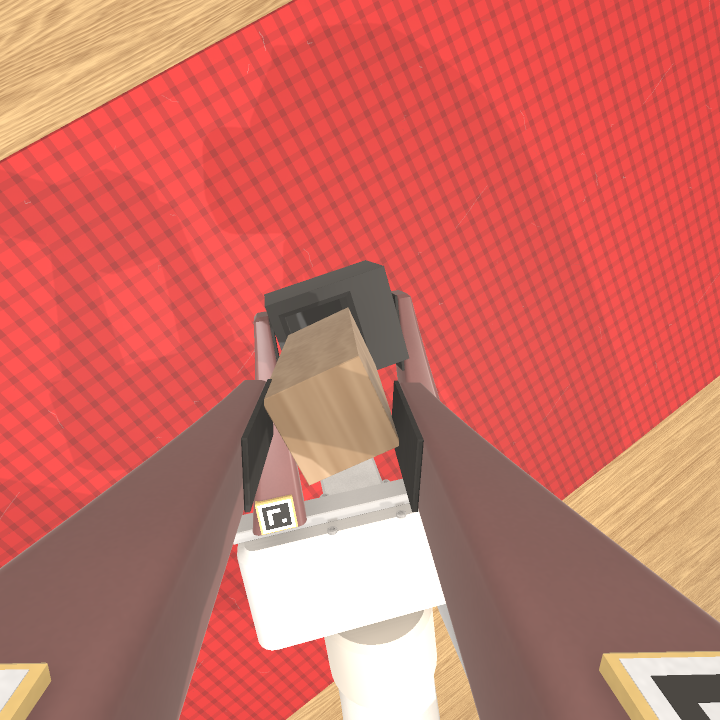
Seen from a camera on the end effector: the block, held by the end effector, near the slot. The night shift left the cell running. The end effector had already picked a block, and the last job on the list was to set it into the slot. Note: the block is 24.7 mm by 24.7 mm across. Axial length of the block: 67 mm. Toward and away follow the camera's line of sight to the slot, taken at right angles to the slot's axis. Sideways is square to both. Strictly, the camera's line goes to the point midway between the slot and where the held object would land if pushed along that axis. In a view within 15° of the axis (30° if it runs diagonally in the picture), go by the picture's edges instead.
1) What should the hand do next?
Swing the block's tail end 7° to the right and 5° further from the camera, pivoting on its tip. Roll it 8° clockwise, as seen from its tail end. Move the block 2.3 mm nearer to the camera. Then guide it straight in.
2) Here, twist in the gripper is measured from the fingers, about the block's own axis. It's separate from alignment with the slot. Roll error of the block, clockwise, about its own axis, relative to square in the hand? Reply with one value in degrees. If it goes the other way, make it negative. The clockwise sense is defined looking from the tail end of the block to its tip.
-27
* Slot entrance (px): (326, 337)
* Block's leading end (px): (332, 350)
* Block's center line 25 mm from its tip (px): (332, 369)
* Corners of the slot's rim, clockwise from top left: (284, 318), (346, 297), (365, 355), (306, 376)
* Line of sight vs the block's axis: 15°
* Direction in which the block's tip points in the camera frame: [-0.05, -0.28, 0.96]
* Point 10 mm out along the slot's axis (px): (329, 343)
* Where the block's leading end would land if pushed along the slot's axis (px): (328, 342)
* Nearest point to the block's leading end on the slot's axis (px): (330, 344)
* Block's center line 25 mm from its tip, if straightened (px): (344, 370)
